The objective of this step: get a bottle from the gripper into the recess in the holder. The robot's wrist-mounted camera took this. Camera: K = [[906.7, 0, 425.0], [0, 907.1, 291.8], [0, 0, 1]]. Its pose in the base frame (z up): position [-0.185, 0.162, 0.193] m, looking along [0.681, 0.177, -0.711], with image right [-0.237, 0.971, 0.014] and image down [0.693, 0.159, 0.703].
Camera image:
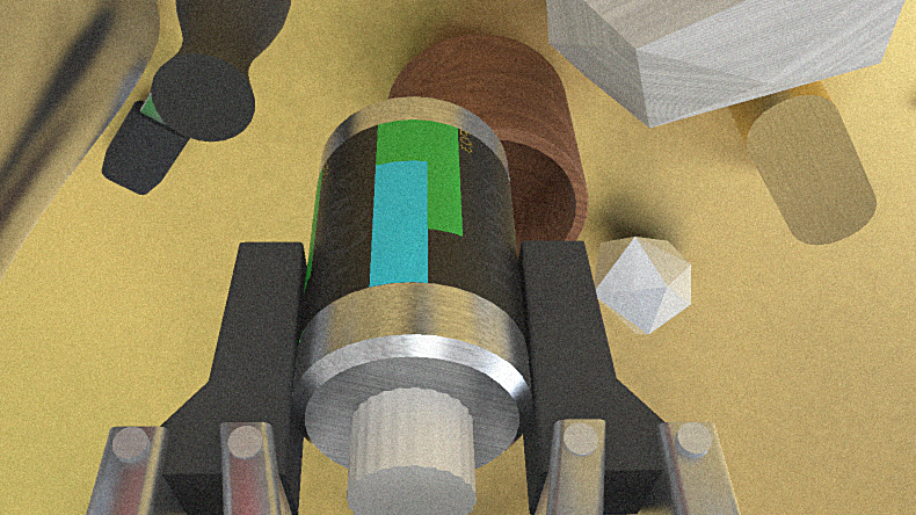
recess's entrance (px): (485, 214)
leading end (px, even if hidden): (413, 168)
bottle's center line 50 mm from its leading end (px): (412, 389)
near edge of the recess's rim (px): (483, 139)
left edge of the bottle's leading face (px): (332, 173)
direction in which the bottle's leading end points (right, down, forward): [0.00, -0.73, 0.68]
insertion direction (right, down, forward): [-0.01, -0.70, 0.71]
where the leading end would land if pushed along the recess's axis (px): (413, 102)
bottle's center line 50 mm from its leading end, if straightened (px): (415, 381)
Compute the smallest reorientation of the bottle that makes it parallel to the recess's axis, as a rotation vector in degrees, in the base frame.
[0, -2, 0]
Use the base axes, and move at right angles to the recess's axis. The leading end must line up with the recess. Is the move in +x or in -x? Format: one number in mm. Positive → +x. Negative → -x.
24.5
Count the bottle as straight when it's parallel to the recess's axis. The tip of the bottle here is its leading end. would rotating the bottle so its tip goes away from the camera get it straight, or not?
yes
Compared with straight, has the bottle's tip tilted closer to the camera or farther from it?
Closer to the camera.
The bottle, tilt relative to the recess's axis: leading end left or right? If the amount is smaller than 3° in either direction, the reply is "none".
none
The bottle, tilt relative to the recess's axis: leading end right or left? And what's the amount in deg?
right, 0.7°
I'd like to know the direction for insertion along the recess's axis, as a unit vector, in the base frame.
[0.00, 0.00, -1.00]
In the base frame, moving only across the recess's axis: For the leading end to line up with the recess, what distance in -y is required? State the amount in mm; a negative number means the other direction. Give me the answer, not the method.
-22.1
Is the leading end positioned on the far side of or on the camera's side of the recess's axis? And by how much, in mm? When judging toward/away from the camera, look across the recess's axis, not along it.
camera's side, 30.0 mm
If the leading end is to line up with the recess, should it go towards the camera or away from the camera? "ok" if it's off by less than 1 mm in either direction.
away
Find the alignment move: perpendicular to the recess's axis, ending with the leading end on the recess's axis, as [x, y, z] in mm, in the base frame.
[24.5, 22.1, 0.0]
